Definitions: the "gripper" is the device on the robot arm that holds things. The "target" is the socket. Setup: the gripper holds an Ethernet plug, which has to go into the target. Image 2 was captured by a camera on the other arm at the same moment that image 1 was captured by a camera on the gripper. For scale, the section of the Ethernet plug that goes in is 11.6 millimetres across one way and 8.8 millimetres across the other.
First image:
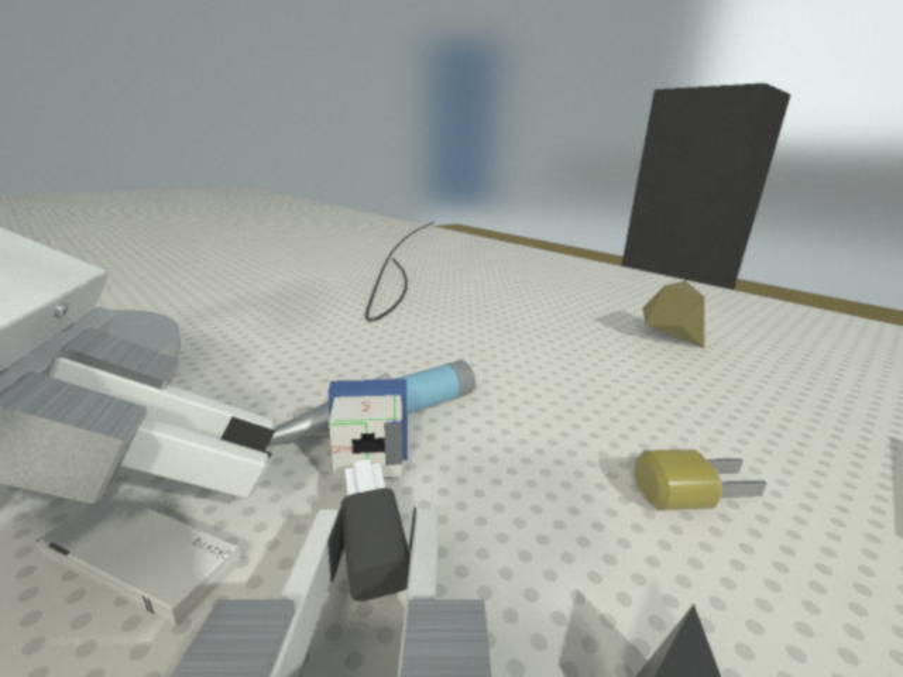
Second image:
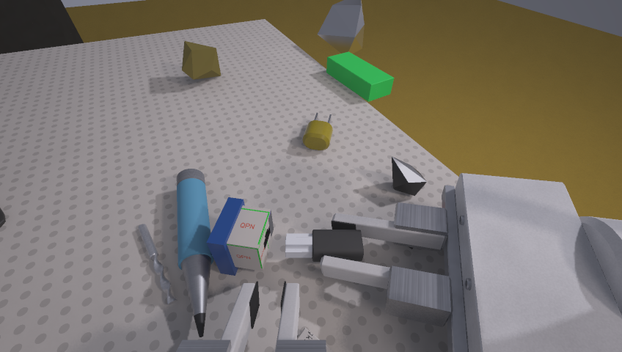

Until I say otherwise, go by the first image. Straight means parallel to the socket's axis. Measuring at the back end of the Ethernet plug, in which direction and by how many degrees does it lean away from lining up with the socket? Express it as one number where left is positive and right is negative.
-9.6°
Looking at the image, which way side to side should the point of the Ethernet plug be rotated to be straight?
Right
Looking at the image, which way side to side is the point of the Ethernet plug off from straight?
Left
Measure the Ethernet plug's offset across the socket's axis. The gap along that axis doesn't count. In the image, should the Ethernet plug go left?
No
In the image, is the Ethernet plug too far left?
Yes
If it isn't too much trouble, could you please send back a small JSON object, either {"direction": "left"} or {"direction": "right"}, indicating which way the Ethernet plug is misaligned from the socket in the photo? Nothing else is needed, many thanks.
{"direction": "left"}
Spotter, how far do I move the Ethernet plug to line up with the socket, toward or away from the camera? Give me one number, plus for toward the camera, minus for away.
+3.3 mm
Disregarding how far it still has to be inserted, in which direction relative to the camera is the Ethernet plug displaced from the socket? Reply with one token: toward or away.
away
